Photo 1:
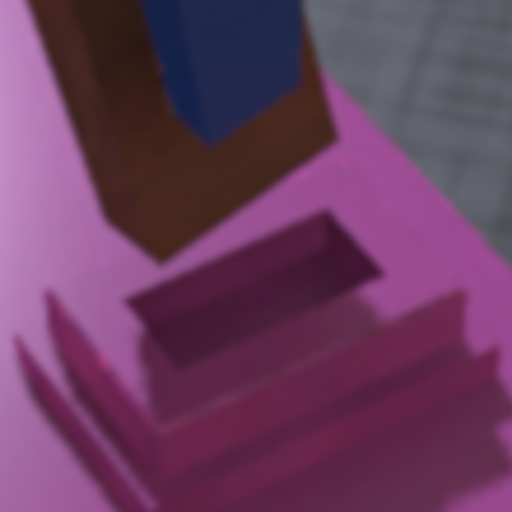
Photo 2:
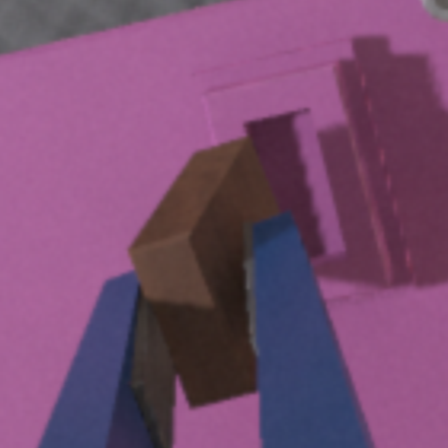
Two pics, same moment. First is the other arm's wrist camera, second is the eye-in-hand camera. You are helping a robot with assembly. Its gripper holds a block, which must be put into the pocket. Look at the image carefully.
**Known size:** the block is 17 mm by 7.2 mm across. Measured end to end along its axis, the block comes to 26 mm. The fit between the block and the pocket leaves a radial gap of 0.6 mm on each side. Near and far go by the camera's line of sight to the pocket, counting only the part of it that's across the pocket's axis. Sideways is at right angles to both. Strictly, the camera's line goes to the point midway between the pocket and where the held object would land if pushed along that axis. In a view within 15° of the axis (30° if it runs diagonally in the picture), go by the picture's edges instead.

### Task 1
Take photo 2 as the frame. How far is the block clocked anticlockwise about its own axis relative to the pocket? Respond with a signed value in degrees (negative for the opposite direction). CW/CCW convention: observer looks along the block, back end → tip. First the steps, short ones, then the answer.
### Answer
Across its tip, its midline runs from (223, 145) to (275, 273)
Matched to the pocket, that would run from (230, 144) to (268, 275)
So it's rolled about 6° anticlockwise
Answer: 6

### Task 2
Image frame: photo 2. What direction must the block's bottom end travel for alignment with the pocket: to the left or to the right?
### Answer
Right

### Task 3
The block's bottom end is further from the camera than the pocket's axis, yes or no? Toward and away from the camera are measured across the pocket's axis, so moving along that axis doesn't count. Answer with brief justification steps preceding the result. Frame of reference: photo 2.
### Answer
Photo 2: tip at (249, 209), pocket at (294, 190)
Photo 1: tip at (223, 186), pocket at (254, 287)
Let g be the gap along the axis, d the offset away from photo 2's camera, and s the offset to the right in photo 2
s ≈ -3.5 mm
In photo 2 it looks 4.4 mm out along the axis: 0.25 g + 0.97 d + 0.04 s = 4.4
In photo 1 it looks 7.5 mm out along the axis: 0.69 g + 0.16 d - 0.7 s = 7.5
Solving: g = 6.6 mm, d = 3.0 mm
Answer: Yes

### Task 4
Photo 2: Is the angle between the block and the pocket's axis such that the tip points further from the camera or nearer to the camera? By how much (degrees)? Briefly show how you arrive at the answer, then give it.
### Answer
Tip at (249, 209)
20 mm back along its center line: (205, 293)
If it were straight, that would be at (220, 258)
The difference has a component of 39.3 px further from the camera
At about 9.76 px/mm, that's 39.3 / 9.76 = 4.0 mm
Its back end leans asin(4.0 / 20) = 12° that way, so its tip points nearer to the camera
Answer: Nearer, 12°
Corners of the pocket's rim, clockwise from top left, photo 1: (121, 299), (327, 207), (387, 274), (178, 371)
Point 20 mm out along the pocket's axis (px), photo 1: (250, 87)
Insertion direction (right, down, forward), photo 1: [0.03, 0.64, 0.77]
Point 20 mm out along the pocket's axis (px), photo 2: (272, 234)
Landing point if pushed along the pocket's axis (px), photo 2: (257, 196)
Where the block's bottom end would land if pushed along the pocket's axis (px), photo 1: (225, 248)

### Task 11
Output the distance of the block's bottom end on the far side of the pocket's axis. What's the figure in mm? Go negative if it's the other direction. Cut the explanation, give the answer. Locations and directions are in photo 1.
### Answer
4.1

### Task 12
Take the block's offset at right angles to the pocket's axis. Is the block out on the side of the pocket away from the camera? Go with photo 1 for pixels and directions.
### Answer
Yes

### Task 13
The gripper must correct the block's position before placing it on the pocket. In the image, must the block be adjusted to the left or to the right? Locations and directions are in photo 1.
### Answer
To the right
